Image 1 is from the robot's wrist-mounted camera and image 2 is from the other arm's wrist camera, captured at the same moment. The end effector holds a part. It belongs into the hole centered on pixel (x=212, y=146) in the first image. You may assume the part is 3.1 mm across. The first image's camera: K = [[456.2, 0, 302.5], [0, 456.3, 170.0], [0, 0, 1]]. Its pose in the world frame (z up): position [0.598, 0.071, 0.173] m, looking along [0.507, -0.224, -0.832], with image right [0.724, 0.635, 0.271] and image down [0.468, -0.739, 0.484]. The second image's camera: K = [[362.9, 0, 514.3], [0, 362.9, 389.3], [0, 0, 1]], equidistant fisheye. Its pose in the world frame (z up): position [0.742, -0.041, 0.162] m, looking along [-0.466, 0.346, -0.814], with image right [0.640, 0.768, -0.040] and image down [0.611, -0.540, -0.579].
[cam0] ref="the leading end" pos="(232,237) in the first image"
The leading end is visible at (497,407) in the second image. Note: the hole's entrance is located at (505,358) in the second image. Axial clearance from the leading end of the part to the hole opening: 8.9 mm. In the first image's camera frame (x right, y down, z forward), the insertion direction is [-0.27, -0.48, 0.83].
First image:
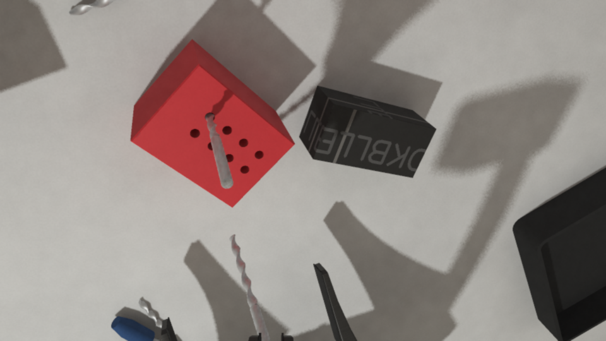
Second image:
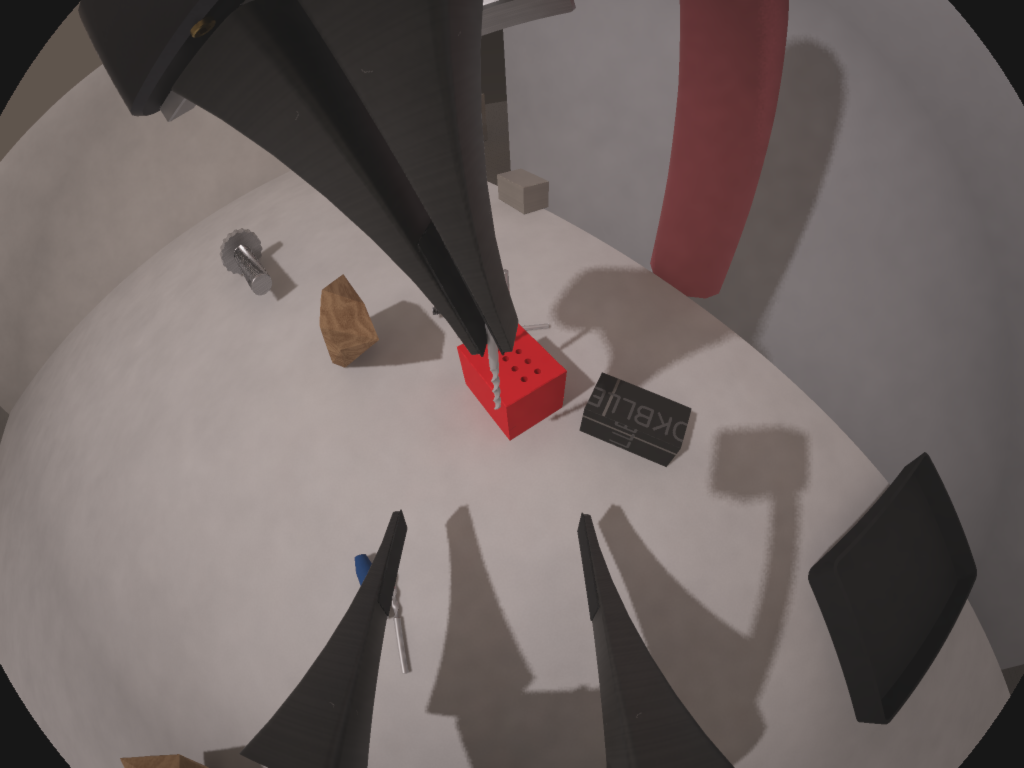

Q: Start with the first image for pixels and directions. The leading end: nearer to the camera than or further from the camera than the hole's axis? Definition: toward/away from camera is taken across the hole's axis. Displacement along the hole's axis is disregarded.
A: Further

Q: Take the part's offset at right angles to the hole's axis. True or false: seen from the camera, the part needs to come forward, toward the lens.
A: True

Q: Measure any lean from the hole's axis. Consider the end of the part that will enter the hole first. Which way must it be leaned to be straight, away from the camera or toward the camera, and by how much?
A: Away from the camera, 8°

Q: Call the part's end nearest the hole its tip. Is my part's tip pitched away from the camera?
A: No.

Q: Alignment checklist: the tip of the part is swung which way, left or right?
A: left

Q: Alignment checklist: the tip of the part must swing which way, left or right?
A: right
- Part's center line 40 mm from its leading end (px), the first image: (261,330)
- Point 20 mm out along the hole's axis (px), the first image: (219,175)
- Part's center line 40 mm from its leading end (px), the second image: (493,351)
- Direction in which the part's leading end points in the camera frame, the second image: [-0.01, 0.47, 0.88]
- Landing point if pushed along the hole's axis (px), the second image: (499,418)
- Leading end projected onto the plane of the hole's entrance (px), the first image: (228,222)

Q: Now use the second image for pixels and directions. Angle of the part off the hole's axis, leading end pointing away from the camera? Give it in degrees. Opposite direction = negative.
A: +8

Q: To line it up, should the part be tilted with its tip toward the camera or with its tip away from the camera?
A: Tilt it 8° with its tip toward the camera.
